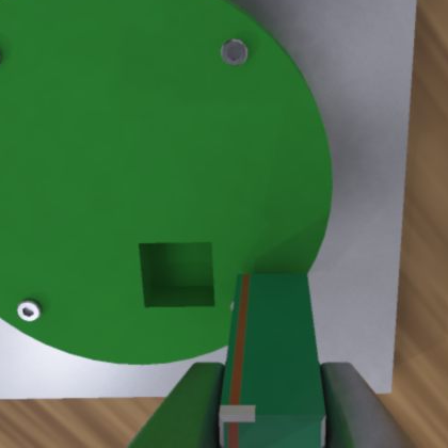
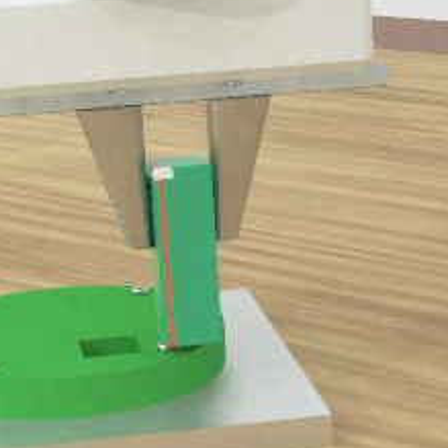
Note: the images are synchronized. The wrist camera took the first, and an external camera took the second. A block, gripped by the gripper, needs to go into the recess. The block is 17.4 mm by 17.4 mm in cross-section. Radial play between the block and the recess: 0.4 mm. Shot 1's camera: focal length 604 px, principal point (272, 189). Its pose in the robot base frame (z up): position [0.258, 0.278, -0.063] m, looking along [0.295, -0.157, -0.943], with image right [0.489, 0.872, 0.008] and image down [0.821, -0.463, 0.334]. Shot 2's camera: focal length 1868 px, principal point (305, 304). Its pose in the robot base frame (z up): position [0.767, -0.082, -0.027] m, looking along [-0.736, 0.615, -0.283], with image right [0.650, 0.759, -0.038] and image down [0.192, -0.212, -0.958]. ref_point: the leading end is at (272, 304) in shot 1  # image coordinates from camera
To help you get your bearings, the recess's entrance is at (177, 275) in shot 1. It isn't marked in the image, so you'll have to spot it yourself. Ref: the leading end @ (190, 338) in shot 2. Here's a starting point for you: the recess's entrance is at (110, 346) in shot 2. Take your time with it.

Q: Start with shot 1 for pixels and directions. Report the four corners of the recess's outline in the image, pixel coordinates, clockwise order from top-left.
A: (138, 243), (211, 242), (215, 306), (144, 307)
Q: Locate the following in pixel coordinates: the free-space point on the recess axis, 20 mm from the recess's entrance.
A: (164, 317)
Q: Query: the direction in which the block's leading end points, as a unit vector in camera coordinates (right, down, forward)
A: [0.00, -0.30, 0.95]
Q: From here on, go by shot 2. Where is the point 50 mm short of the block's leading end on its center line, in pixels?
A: (179, 176)
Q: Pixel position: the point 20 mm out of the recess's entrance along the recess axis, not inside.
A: (106, 283)
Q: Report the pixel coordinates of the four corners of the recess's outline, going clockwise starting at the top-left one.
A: (78, 340), (136, 335), (143, 352), (83, 358)
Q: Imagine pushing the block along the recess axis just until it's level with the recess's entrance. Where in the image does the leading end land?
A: (190, 345)
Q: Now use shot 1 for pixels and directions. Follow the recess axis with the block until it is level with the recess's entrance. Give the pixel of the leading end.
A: (272, 300)
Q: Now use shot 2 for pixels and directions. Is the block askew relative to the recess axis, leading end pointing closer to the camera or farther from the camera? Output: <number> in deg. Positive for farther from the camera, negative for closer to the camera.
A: -2
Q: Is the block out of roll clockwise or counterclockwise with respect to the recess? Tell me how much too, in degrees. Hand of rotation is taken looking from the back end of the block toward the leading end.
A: Clockwise, 1°
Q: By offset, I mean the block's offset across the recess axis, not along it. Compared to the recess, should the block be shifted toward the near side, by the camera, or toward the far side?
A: Toward the far side, 4.7 mm.
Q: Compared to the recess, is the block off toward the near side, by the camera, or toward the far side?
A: Toward the near side, 4.7 mm.
